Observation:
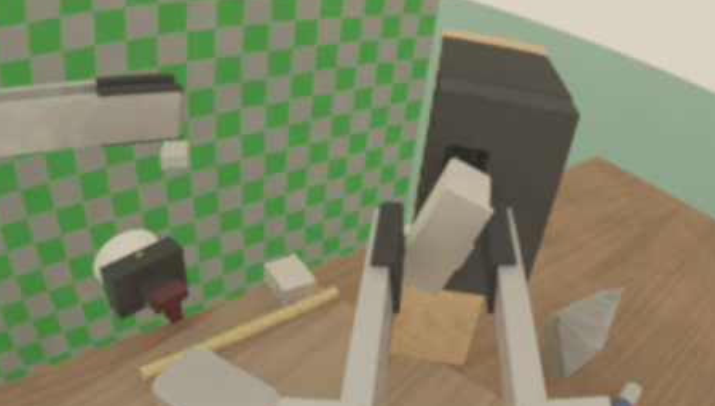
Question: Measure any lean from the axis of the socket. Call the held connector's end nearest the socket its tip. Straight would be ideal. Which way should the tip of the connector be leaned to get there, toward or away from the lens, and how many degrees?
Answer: Toward the lens, 4°

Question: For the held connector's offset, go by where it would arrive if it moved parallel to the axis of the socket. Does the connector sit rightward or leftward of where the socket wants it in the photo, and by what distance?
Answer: Leftward, 3.6 mm

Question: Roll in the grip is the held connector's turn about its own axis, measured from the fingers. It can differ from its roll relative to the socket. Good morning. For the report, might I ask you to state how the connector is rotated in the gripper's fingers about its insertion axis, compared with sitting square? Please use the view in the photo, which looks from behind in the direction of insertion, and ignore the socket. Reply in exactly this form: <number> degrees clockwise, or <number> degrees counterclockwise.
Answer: 28 degrees clockwise

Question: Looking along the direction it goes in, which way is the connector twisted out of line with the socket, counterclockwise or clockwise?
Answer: It's twisted 18° clockwise out of line.

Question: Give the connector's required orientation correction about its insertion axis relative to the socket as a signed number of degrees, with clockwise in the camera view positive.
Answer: -18°

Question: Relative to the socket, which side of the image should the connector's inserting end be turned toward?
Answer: Left
